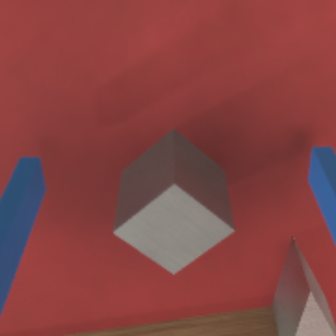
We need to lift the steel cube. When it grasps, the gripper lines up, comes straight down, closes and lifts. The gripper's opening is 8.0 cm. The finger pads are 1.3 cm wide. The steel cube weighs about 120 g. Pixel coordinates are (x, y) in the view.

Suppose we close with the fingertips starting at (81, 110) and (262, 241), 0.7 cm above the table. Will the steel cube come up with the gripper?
Yes
